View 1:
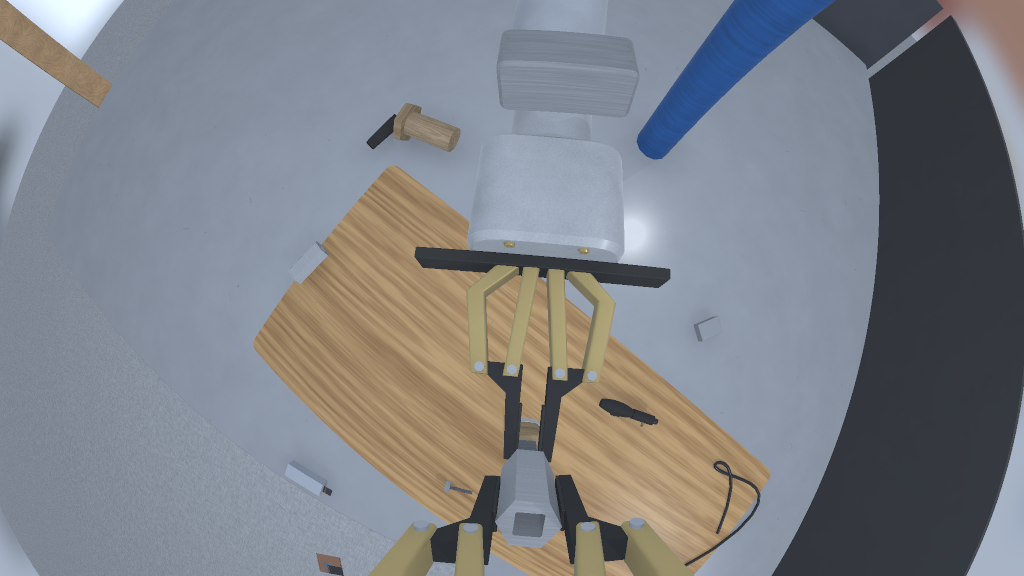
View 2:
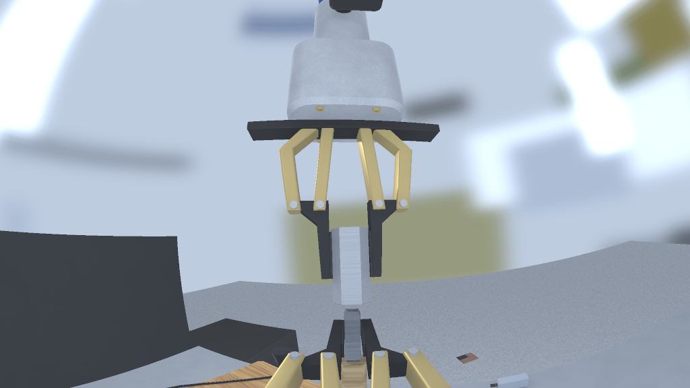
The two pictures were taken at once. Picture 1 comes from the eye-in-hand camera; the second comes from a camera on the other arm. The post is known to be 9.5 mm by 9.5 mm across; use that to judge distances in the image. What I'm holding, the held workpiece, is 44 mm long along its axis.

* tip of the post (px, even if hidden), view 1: [527, 468]
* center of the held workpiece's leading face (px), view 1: [527, 469]
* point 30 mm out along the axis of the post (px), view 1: [527, 494]
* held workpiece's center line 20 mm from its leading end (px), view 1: [528, 491]
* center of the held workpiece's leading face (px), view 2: [351, 302]
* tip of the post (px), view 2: [352, 310]
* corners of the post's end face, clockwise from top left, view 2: [345, 308], [358, 308], [358, 311], [345, 312]
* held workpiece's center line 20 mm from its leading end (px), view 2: [350, 268]
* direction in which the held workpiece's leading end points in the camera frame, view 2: [0.03, 0.97, -0.24]
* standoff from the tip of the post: 5.4 mm
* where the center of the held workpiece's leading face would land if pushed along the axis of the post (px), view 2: [352, 310]
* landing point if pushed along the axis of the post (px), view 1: [527, 465]
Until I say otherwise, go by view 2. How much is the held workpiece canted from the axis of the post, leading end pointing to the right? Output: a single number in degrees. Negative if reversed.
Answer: 1
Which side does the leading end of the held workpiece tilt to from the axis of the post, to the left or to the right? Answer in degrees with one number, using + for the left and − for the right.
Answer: -1
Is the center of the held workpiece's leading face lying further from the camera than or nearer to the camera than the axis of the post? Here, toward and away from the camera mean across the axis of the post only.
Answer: nearer
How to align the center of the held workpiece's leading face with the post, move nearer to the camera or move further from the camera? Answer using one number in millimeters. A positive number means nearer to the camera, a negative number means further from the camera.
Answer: -1.5
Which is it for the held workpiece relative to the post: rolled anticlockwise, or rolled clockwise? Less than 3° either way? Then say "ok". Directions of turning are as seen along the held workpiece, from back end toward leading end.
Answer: ok
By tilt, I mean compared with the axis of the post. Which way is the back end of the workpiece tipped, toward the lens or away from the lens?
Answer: Away from the lens
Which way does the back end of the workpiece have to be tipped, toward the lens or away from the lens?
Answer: Toward the lens
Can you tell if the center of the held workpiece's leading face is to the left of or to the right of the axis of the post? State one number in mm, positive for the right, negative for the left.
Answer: 0.0
